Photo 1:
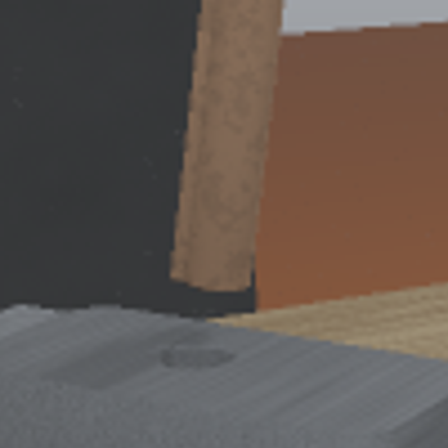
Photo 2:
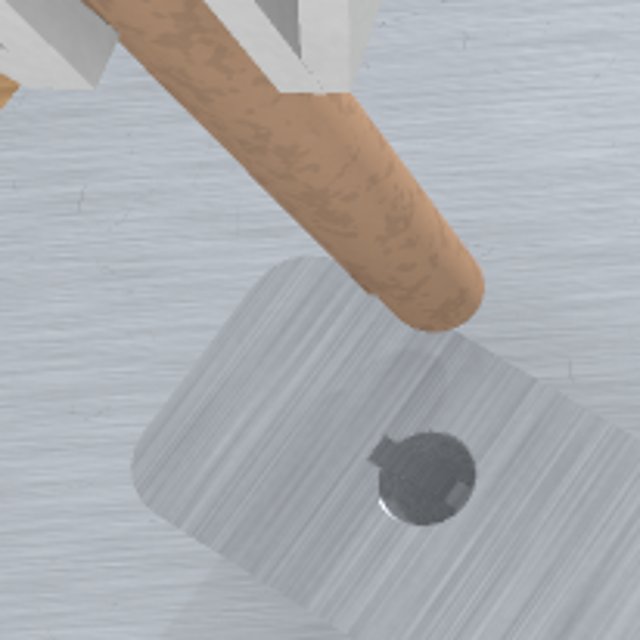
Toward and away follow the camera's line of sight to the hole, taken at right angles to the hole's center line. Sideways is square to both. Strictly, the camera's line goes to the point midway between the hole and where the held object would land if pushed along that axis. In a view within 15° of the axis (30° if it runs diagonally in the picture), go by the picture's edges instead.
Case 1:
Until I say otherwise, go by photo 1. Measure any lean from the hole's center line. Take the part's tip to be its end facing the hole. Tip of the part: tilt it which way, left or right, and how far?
7.0° to the right

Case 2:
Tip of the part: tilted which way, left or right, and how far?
7.0° to the left

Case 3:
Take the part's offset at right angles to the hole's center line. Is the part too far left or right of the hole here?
right

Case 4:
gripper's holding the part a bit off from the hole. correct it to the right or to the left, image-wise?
to the left

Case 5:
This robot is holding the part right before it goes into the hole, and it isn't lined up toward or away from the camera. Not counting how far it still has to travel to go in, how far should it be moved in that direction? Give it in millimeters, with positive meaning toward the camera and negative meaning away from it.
+17 mm

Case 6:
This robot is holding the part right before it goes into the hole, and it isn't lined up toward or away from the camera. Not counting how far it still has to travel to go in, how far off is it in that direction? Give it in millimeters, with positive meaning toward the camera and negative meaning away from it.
-17 mm

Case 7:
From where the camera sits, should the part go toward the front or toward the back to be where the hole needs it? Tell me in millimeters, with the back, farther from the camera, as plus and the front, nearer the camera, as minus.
-17 mm
